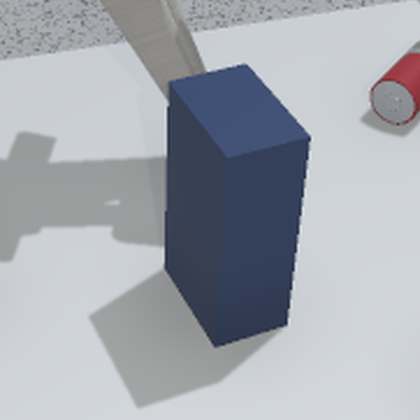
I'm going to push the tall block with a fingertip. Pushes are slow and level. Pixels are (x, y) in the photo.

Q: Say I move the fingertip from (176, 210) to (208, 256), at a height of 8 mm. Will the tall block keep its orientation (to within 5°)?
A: Yes.
